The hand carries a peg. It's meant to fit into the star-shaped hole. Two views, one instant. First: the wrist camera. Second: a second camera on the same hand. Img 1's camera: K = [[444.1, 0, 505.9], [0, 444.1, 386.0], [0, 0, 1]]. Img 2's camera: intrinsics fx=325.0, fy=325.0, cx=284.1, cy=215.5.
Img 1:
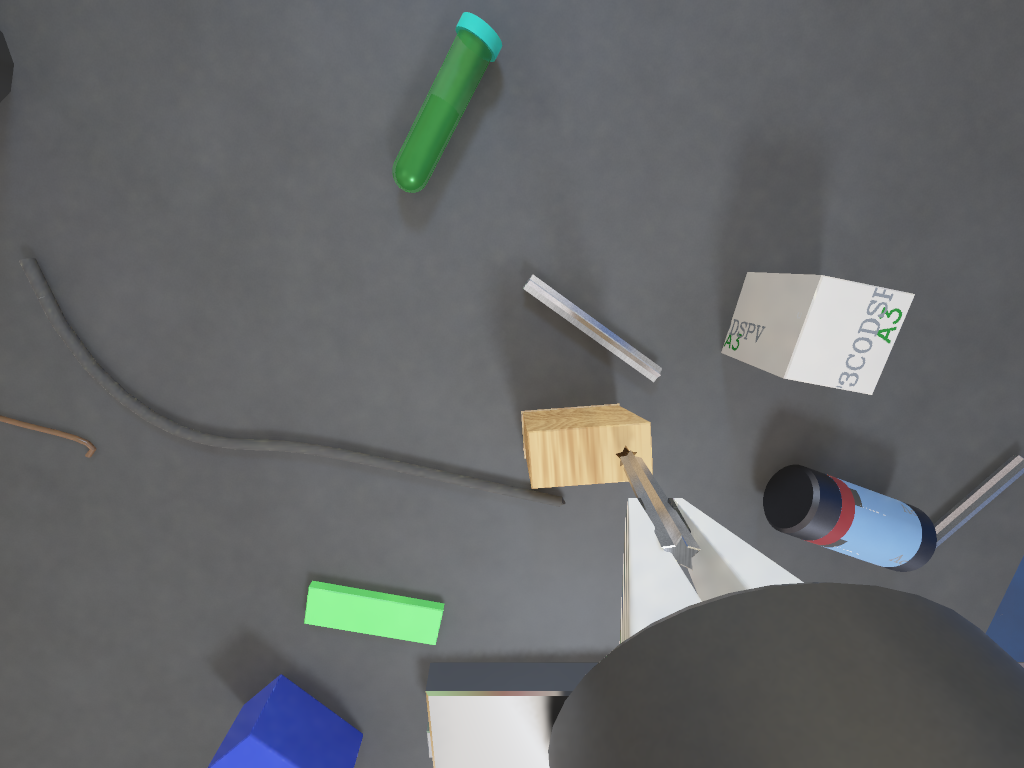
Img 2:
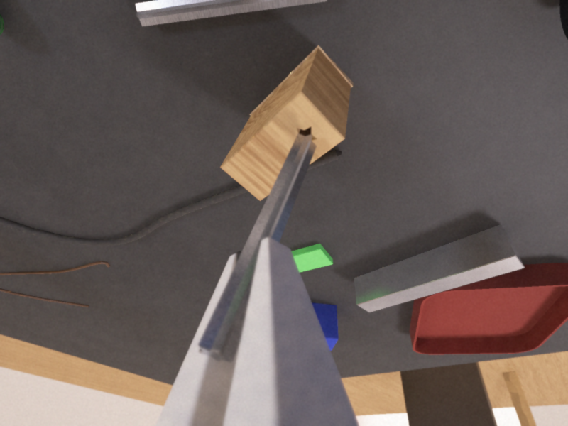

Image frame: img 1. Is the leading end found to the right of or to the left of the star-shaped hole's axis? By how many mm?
0.6 mm right
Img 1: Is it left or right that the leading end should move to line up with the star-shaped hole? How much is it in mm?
0.6 mm left
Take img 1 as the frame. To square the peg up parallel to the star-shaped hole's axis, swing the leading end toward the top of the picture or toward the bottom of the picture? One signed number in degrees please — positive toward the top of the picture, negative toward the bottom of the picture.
0
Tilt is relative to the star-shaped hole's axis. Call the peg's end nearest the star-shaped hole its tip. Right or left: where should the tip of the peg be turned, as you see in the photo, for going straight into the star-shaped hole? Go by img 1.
left
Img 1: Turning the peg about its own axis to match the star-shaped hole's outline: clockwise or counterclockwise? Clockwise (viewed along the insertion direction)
counterclockwise
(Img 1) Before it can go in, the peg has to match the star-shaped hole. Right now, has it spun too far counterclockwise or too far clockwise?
clockwise
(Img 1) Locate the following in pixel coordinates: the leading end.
(630, 460)
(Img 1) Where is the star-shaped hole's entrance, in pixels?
(626, 456)
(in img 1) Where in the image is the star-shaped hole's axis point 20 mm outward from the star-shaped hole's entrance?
(640, 469)
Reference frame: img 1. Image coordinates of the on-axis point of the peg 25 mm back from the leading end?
(639, 477)
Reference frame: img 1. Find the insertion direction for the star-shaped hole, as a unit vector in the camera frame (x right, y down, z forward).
[0.00, -0.09, 1.00]
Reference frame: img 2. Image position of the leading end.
(305, 141)
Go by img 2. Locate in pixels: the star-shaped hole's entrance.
(305, 136)
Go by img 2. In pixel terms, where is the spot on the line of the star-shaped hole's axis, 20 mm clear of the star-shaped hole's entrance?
(297, 162)
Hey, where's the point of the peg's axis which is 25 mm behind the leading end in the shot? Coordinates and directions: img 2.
(288, 181)
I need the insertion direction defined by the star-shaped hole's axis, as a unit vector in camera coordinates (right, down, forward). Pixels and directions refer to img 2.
[0.19, -0.67, 0.72]
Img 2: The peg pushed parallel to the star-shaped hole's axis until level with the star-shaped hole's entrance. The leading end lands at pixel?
(307, 136)
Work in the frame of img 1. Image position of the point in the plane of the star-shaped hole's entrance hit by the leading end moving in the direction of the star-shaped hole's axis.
(627, 458)
